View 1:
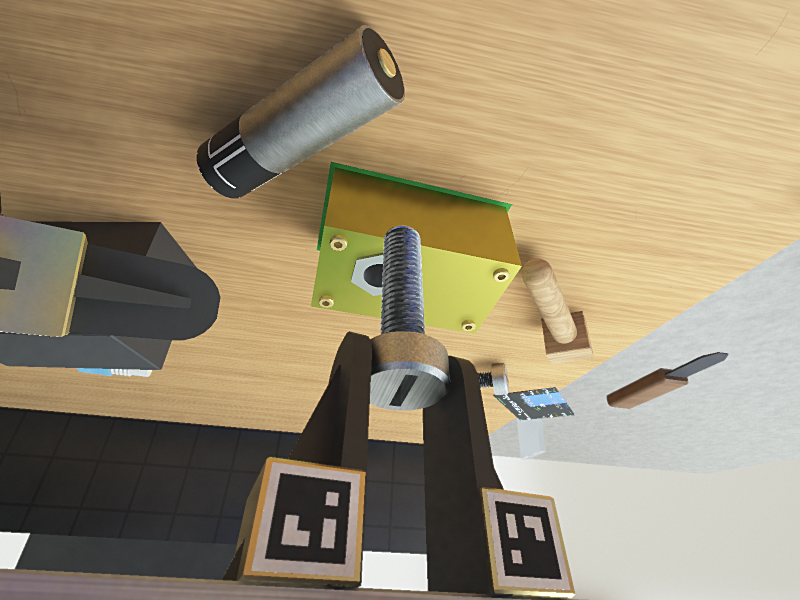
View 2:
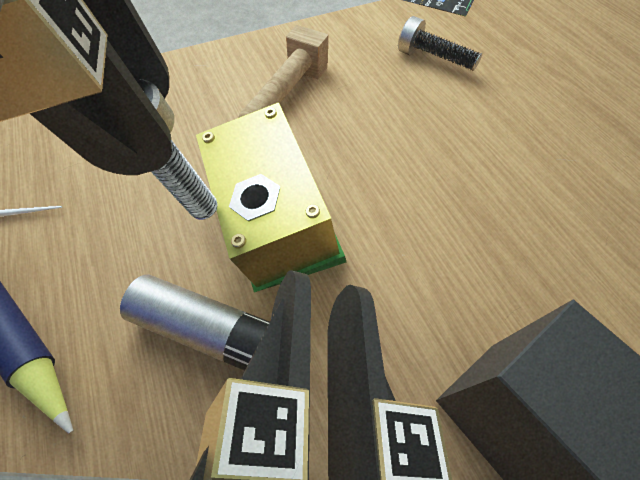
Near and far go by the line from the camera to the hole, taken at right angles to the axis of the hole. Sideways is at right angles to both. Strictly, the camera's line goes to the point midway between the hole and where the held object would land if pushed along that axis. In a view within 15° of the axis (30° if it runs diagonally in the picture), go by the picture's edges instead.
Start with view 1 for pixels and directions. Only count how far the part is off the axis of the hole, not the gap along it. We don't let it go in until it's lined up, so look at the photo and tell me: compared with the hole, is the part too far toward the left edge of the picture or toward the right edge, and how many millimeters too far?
Toward the right edge, 7.2 mm
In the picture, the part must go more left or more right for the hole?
More left
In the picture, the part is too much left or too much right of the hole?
Too much right
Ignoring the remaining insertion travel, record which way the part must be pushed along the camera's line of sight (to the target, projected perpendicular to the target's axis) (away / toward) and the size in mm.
Away, 19.5 mm
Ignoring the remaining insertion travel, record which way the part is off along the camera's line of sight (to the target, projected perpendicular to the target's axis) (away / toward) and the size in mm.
Toward, 19.5 mm
